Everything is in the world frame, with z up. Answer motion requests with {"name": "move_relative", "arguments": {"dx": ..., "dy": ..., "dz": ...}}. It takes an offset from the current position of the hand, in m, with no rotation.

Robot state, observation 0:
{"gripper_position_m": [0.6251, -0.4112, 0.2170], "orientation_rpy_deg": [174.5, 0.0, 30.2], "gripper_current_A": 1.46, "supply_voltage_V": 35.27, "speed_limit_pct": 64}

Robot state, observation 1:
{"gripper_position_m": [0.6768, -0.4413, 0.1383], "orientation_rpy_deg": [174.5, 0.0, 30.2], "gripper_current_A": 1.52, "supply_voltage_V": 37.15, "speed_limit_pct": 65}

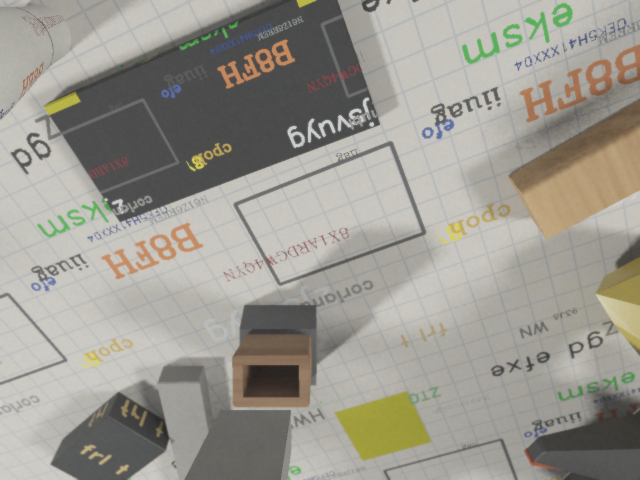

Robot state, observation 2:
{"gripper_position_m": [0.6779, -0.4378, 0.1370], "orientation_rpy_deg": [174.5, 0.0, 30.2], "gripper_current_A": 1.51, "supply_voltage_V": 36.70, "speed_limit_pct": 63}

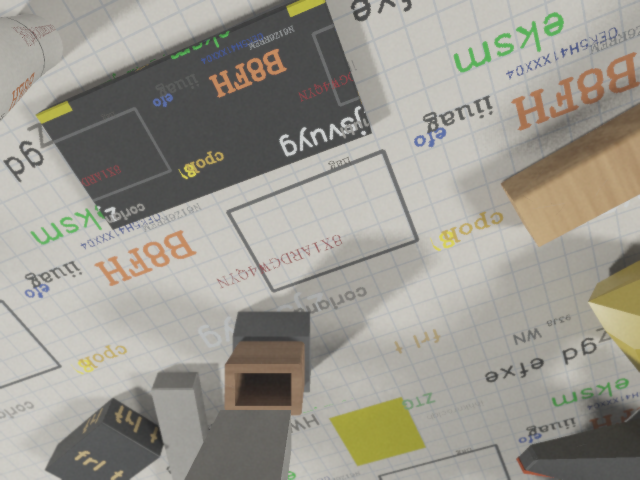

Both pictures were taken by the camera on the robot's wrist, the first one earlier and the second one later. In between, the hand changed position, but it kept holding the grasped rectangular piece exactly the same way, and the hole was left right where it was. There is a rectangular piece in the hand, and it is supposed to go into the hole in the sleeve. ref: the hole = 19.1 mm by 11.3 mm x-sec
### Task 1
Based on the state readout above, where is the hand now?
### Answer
[0.6779, -0.4378, 0.1370]

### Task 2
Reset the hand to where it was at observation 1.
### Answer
{"name": "move_relative", "arguments": {"dx": -0.0011, "dy": -0.0035, "dz": 0.0013}}

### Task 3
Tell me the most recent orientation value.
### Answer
[174.5, 0.0, 30.2]
